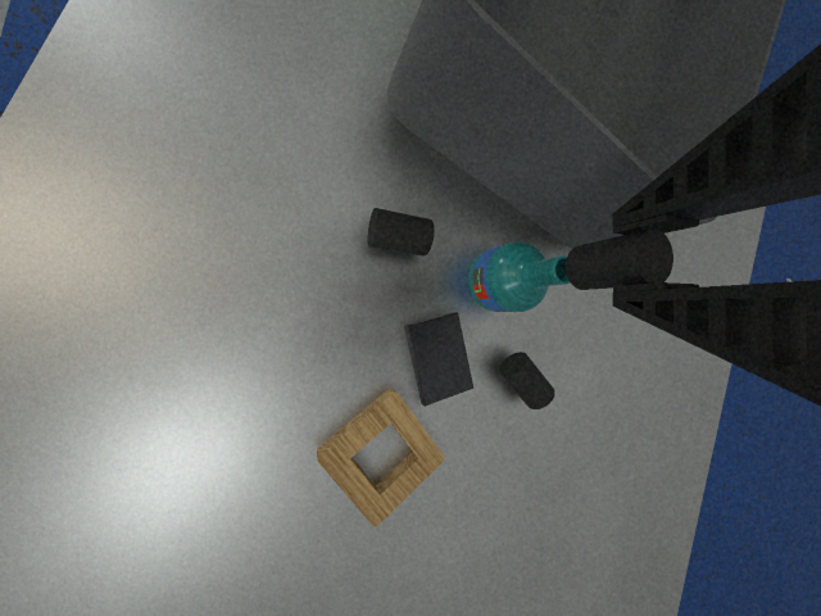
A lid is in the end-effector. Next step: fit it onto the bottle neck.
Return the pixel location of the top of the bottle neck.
x=565, y=270

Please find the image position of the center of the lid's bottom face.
x=582, y=267

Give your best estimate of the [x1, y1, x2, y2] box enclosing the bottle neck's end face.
[554, 255, 575, 284]

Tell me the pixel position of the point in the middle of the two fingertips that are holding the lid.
x=628, y=261

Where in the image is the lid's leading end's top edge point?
x=579, y=245

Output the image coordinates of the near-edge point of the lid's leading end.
x=565, y=270

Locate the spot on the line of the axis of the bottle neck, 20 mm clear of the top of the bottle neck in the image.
x=608, y=263

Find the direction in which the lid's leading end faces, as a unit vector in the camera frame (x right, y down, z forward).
[-0.35, 0.00, 0.94]

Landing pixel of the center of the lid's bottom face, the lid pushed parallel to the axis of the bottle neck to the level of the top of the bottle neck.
x=565, y=270

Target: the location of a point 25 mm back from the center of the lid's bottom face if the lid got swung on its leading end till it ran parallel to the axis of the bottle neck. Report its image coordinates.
x=646, y=258

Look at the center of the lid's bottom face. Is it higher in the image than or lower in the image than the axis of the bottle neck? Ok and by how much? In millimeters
0 mm
